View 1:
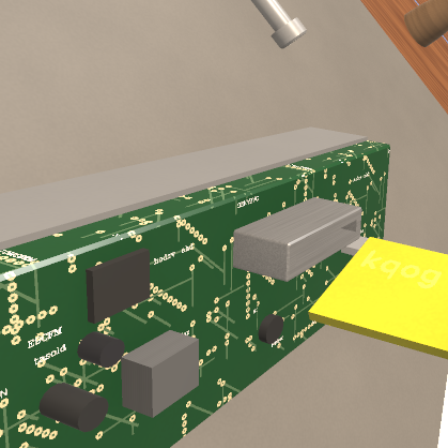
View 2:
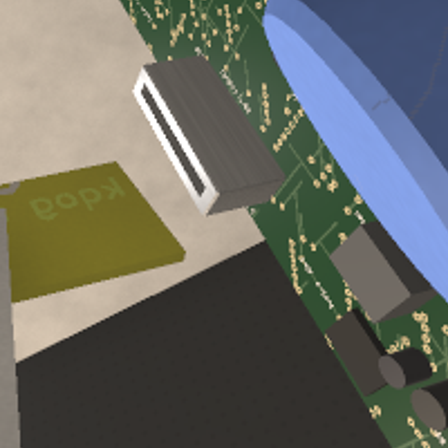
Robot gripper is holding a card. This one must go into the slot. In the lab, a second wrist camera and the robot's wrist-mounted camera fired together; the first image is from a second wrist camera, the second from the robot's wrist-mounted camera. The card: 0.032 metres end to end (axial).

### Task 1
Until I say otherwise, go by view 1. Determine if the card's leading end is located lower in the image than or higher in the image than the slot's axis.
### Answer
lower

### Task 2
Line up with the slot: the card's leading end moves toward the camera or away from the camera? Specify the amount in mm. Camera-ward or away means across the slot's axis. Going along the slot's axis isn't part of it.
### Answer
away, 11.6 mm

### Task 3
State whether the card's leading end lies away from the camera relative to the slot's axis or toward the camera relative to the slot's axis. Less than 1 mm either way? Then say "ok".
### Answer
toward

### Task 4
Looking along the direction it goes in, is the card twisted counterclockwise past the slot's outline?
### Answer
Yes.

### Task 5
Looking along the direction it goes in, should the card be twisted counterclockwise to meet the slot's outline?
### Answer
No.

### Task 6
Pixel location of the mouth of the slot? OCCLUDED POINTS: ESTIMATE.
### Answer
(328, 241)

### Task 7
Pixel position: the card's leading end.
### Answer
(341, 274)

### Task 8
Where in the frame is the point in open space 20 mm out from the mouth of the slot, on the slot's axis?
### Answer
(407, 259)

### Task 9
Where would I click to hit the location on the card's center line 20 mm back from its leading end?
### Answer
(431, 298)

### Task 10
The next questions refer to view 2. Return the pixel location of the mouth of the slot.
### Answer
(170, 137)

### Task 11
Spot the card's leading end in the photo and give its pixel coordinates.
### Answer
(148, 207)

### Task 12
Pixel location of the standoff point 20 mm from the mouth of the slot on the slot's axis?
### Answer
(73, 156)

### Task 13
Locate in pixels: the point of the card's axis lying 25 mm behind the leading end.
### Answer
(11, 237)

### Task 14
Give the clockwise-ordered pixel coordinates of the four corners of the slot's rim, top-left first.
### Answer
(144, 82), (205, 188), (199, 197), (140, 92)

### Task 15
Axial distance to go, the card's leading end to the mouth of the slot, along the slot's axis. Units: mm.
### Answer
11.3 mm

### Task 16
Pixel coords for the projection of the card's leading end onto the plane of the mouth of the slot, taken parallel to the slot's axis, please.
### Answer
(205, 194)

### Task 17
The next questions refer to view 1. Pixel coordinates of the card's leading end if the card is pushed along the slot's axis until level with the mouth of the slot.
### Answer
(294, 262)

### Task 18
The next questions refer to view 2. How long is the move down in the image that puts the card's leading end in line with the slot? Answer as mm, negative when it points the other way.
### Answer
-11.3

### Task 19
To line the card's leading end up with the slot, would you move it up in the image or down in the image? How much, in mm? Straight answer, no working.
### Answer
up, 11.3 mm

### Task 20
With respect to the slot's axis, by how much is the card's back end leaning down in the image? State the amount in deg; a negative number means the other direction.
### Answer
0.0
